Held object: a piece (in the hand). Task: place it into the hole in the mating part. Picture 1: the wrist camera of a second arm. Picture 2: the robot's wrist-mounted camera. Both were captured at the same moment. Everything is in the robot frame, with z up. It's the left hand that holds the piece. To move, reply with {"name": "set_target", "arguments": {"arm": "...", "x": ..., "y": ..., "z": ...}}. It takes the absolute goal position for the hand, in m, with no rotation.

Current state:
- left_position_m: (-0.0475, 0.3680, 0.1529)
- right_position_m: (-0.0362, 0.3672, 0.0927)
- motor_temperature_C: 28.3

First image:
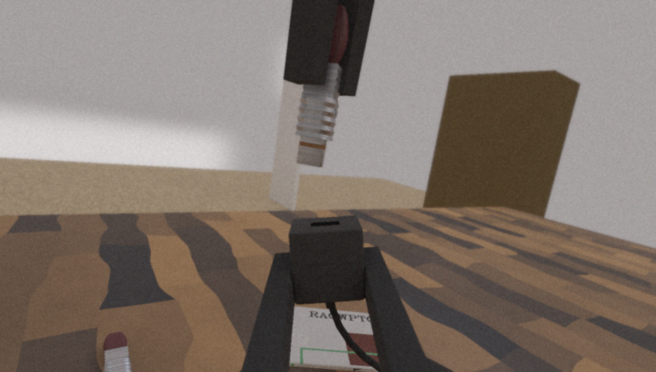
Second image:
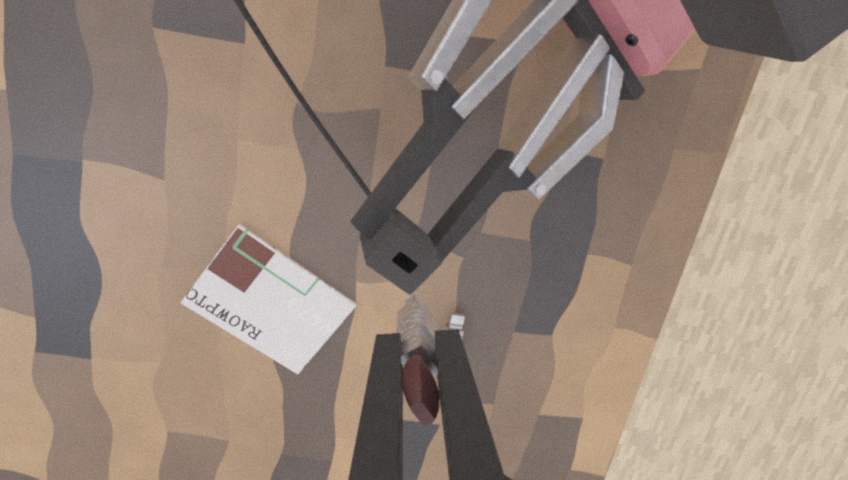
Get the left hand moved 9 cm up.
{"name": "set_target", "arguments": {"arm": "left", "x": -0.0475, "y": 0.3680, "z": 0.2429}}

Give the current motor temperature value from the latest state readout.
28.3 C
